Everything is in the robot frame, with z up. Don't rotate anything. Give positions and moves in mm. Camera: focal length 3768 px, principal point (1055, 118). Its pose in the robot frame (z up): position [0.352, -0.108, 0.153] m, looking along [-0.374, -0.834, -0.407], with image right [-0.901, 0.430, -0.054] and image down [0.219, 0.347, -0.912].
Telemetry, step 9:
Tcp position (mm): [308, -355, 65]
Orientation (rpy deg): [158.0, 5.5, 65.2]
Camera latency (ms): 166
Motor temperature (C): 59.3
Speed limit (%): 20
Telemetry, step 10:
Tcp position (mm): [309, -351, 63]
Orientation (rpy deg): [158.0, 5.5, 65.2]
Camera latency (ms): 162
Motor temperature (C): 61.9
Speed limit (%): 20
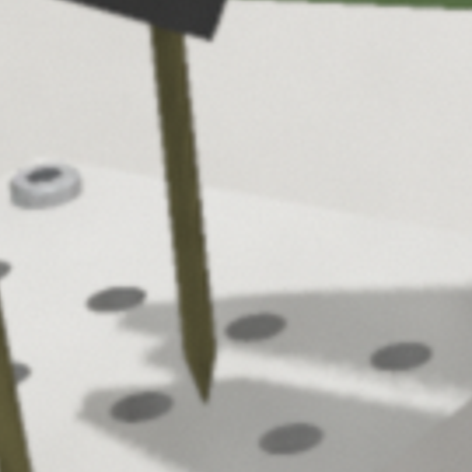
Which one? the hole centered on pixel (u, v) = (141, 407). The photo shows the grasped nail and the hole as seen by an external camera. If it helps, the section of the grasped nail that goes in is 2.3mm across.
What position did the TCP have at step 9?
[308, -355, 65]
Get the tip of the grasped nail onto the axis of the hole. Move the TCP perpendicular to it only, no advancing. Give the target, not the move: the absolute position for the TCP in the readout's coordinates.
[313, -353, 63]
